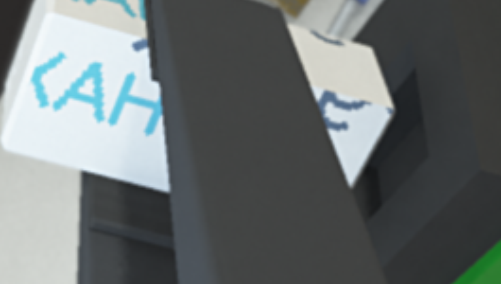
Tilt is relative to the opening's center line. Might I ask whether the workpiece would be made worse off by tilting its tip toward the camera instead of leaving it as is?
Yes
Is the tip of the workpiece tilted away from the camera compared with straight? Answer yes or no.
no
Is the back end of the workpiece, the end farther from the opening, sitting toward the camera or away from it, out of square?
Away from it
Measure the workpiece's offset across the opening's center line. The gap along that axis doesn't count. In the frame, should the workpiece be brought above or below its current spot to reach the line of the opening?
Below
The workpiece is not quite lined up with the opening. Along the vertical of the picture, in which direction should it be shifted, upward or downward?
Downward
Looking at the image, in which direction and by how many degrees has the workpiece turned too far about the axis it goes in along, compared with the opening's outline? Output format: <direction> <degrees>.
counterclockwise 16
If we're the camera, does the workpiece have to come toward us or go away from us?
away from us
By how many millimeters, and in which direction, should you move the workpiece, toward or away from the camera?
5.4 mm away from the camera
